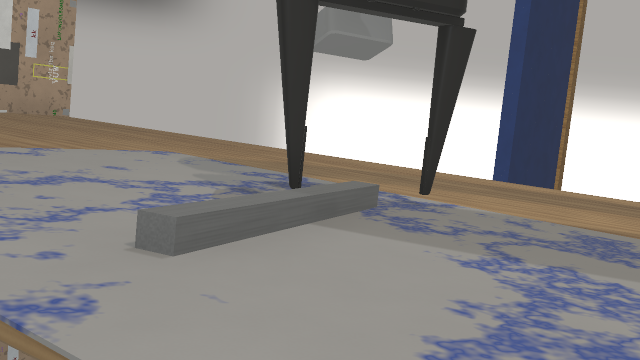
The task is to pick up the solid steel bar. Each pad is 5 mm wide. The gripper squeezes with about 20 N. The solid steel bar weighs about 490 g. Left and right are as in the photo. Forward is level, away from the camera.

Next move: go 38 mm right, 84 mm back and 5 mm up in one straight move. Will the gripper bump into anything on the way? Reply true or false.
true
